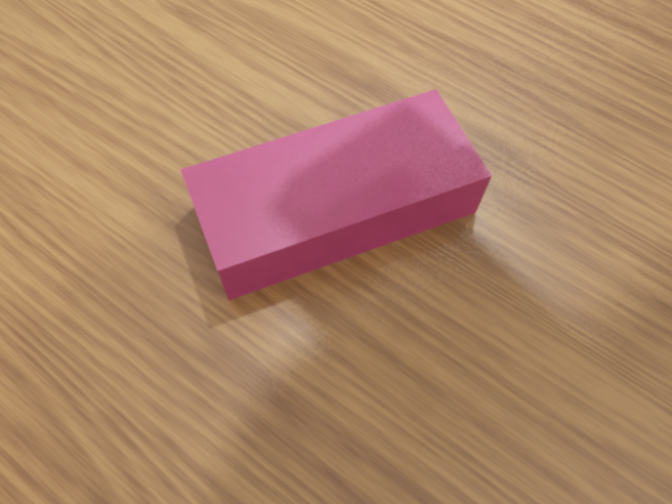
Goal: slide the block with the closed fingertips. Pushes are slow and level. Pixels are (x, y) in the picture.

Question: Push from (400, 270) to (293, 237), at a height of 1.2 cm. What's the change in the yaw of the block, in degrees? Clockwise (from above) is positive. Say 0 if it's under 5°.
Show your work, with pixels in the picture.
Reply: In the picture, it goes mostly left.
The center of mass is at (335, 192).
The push's line passes below the center of mass.
Pushing left, below the center of mass, turns it clockwise.
Answer: 18
